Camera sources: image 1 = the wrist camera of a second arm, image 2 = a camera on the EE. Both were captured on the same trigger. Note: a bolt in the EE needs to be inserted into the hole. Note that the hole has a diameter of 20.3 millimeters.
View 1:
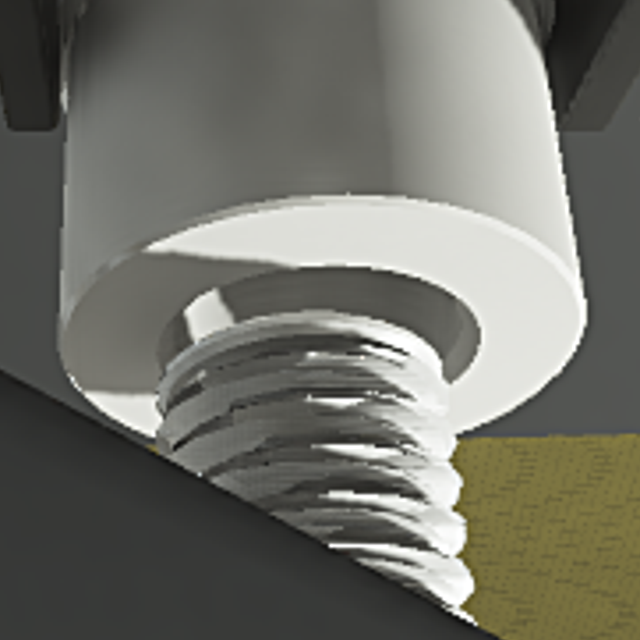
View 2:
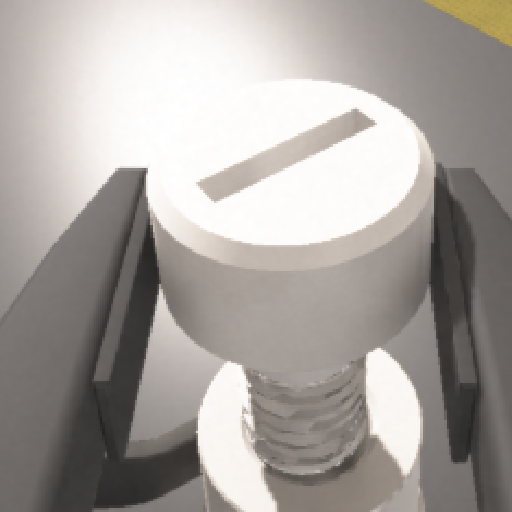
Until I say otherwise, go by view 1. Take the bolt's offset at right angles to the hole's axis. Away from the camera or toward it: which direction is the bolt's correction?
Away from the camera.

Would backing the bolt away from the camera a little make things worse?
No

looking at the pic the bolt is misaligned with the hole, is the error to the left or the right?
to the left
